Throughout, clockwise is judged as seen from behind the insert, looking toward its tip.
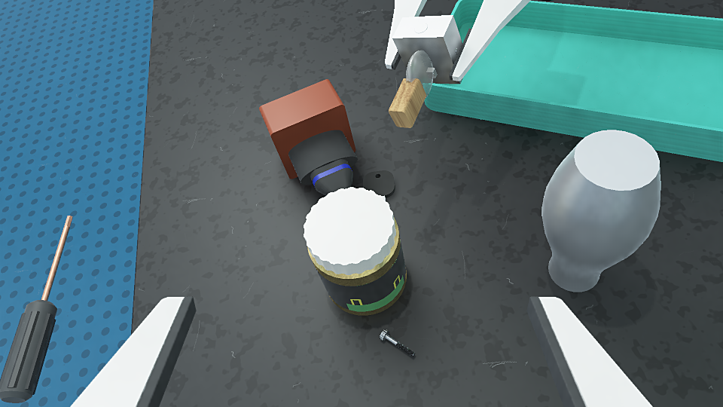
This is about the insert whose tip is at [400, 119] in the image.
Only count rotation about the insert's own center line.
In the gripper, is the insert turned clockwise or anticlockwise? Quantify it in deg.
Clockwise, 12°

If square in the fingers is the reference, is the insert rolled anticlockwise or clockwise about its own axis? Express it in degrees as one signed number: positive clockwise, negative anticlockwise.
12
